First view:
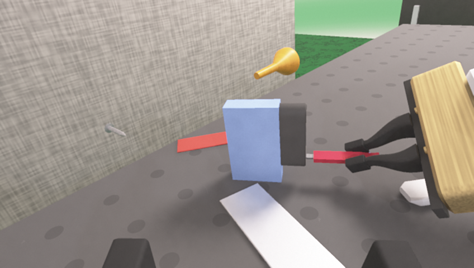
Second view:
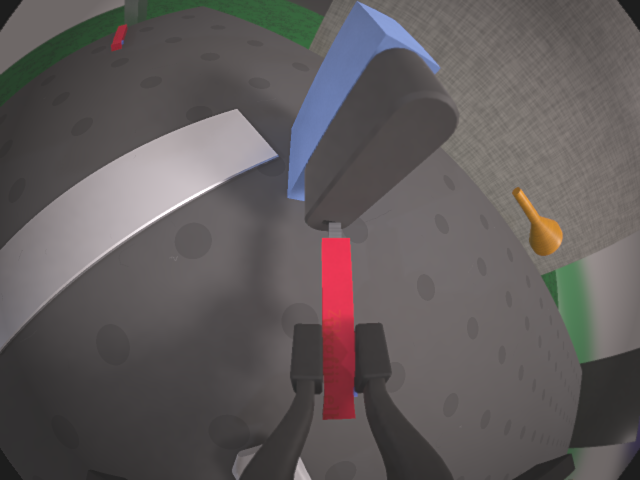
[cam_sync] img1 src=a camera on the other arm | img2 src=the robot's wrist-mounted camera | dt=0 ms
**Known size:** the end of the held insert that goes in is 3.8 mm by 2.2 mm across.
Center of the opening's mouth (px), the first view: (305, 157)
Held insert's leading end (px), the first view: (306, 156)
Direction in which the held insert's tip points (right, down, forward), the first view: [-0.96, -0.01, 0.28]
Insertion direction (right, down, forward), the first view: [-0.97, -0.02, 0.24]
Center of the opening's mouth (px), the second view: (328, 222)
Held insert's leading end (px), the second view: (334, 224)
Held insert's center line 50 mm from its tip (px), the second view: (338, 394)
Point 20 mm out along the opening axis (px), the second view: (331, 286)
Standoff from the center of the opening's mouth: 0 mm
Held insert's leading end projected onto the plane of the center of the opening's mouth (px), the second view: (334, 223)
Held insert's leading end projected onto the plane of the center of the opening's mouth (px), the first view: (305, 156)

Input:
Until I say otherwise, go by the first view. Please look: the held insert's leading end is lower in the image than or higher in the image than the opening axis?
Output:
Higher

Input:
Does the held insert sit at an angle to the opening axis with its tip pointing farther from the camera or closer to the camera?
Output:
Farther

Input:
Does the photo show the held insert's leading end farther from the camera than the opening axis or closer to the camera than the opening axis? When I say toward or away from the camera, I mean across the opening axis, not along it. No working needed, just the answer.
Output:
Farther

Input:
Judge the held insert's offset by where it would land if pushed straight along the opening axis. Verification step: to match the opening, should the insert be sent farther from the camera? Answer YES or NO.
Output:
NO

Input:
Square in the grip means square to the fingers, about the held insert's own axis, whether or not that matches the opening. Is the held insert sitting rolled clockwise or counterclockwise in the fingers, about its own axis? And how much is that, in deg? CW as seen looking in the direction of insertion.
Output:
Can't tell exactly from this view: somewhere between 27.0° clockwise and 4.0° counterclockwise. A closer look or another angle would help.

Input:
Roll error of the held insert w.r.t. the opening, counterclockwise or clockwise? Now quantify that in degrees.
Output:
Unclear from this view: probably between 1.0° counterclockwise and 32.0° counterclockwise. I'd look again from closer, or from another side.
